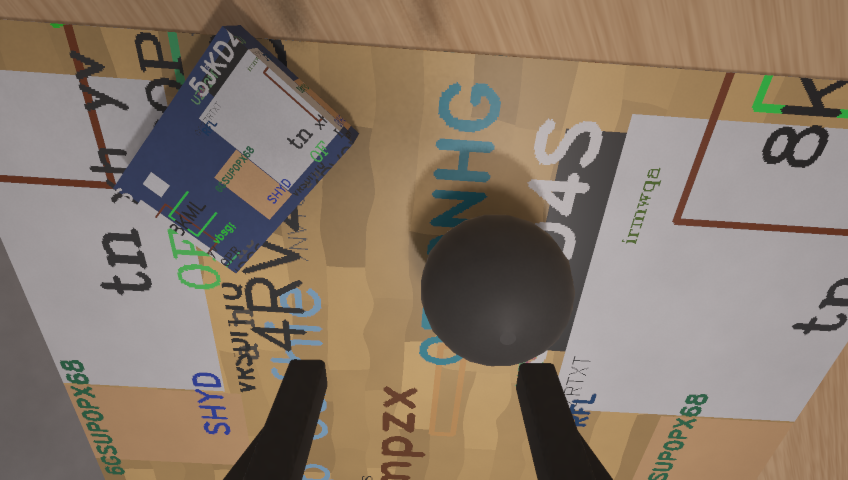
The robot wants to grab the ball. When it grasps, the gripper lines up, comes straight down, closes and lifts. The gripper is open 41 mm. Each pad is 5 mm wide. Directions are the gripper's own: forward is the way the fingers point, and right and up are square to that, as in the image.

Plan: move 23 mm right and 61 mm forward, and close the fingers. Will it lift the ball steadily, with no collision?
No.

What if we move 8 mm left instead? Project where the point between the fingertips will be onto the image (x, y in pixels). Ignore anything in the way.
(386, 373)
